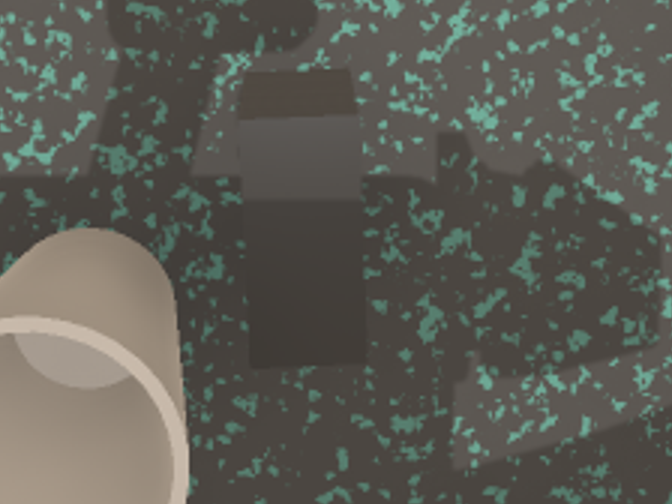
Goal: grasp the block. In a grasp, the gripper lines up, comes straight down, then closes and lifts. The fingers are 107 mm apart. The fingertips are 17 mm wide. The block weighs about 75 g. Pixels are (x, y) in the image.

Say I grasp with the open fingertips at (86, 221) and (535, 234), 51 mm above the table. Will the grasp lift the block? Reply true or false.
false
